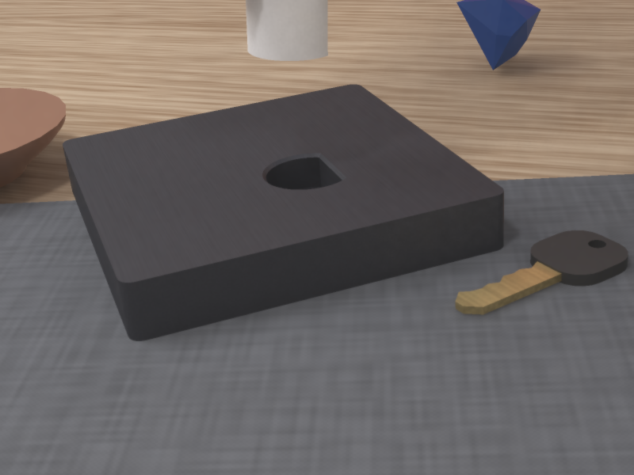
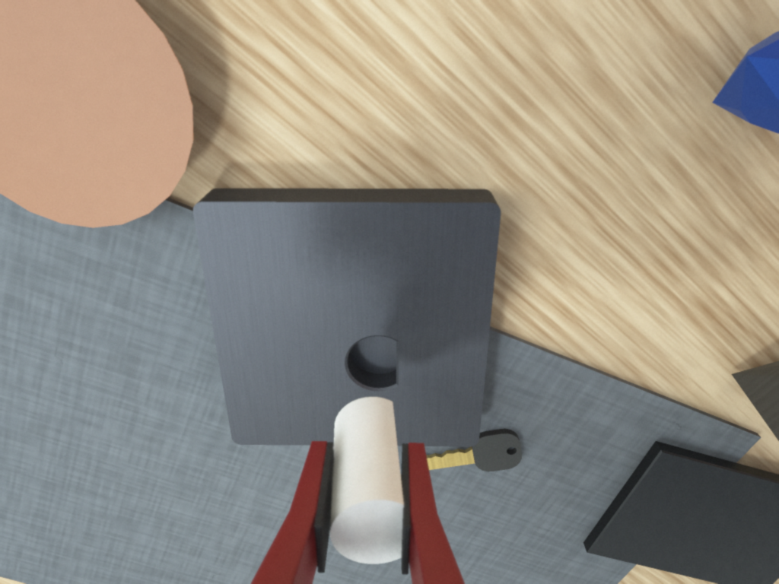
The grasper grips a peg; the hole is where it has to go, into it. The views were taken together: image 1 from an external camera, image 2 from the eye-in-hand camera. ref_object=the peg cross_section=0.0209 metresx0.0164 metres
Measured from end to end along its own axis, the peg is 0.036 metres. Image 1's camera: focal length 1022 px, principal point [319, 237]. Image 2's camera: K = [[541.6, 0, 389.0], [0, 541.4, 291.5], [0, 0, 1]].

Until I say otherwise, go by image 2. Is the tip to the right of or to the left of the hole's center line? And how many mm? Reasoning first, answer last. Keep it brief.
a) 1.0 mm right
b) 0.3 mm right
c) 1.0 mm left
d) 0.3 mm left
Tip at [371, 426], hole at [378, 364]
Gap along the axis ≈ 31.5 mm
Pushed straight in, it lands at [375, 363]
Its miss has a component of 3.1 px left
Scale that way ≈ 2.96 px/mm
Offset = 3.1 / 2.96 = 1.0 mm
Final answer: c

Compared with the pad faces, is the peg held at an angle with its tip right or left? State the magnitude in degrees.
4° left

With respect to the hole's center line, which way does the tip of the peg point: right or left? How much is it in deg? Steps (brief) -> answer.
Tip at [371, 426]
30 mm back along its center line: [375, 511]
If it were straight, that would be at [366, 511]
The difference has a component of 9.4 px right
At about 4.23 px/mm, that's 9.4 / 4.23 = 2.2 mm
Its back end leans asin(2.2 / 30) = 4° that way, so its tip points left
Final answer: 4° left
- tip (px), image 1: [291, 48]
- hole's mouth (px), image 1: [307, 170]
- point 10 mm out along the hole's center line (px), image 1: [304, 133]
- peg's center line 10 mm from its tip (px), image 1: [290, 6]
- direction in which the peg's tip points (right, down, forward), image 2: [-0.06, -0.45, 0.89]
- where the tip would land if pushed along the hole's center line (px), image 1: [303, 171]

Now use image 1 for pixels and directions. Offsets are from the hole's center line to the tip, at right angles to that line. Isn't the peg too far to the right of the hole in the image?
No

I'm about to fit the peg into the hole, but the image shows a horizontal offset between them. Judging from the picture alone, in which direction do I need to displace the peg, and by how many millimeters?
Right, 1.1 mm.

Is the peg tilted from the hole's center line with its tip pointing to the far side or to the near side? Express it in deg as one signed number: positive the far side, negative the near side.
-1

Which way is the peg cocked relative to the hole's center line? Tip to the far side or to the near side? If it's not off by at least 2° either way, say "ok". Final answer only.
ok
